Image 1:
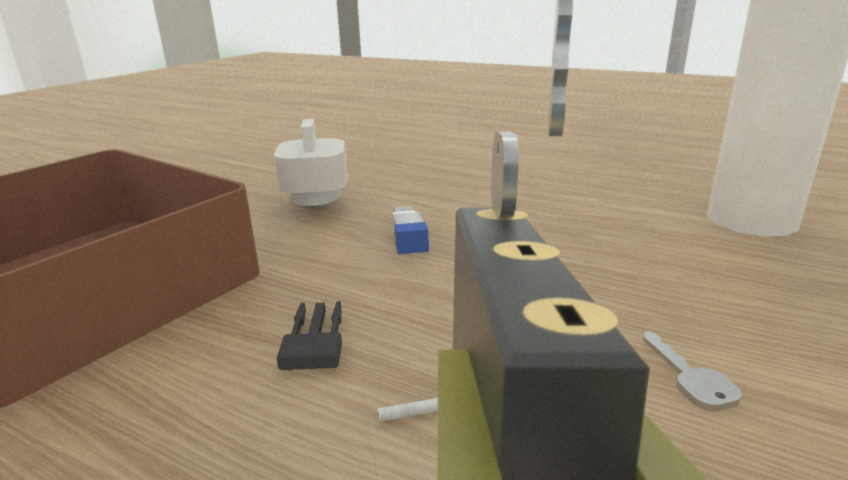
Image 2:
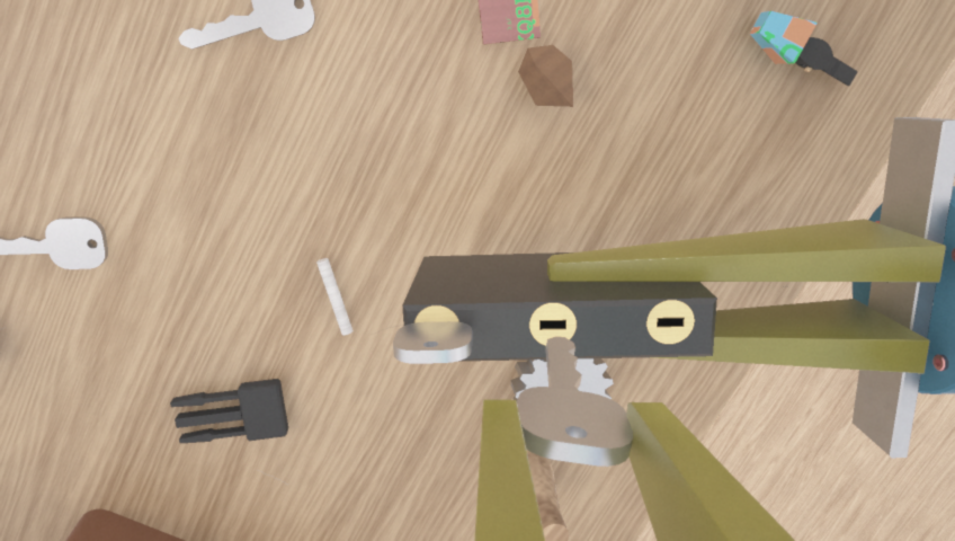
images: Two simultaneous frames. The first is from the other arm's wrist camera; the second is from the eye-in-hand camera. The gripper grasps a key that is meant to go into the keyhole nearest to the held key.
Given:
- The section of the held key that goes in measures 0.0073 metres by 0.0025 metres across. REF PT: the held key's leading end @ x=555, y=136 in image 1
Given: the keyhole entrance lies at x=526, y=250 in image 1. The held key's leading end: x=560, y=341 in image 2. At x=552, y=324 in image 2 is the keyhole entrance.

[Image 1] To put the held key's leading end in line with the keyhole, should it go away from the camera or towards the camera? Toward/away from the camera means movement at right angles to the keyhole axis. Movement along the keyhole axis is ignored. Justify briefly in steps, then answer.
Image 1: tip at x=555, y=136, keyhole at x=526, y=250
Image 2: tip at x=560, y=341, keyhole at x=552, y=324
Let g be the gap along the axis, d the offset away from image 1's camera, and s the offset to the right in image 1
s ≈ 4.2 mm
In image 1 it looks 22.4 mm out along the axis: 0.96 g + 0.28 d - 0.01 s = 22.4
In image 2 it looks 0.8 mm across the axis (right is positive): -0.91 d + 0.42 s = 0.8
Solving: g = 23.1 mm, d = 1.1 mm
So: towards

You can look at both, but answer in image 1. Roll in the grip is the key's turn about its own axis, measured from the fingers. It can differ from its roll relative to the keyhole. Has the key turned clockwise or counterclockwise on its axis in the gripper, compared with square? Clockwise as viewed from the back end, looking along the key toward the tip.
clockwise

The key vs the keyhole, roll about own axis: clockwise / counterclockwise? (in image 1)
clockwise

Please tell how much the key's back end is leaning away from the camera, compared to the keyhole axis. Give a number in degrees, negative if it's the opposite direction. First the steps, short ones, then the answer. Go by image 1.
If it were straight, the key would be seen about 86° from end-on
It's seen about 88° from end-on
Its back end leans 88 - 86 = 2° away from the camera, so its tip points towards the camera
So: 2
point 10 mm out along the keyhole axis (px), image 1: x=528, y=202
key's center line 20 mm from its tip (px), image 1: x=562, y=26
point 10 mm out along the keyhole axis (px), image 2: x=556, y=337
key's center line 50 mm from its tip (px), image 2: x=575, y=448
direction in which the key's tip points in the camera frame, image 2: [0.07, -0.26, 0.96]
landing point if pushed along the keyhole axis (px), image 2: x=552, y=310
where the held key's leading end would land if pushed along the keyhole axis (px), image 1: x=547, y=250

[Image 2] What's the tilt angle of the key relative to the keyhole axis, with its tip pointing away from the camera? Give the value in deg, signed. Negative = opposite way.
1

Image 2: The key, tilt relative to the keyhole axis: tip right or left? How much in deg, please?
right, 2°

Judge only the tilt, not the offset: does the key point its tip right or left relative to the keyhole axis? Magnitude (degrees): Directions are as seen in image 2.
right, 2°
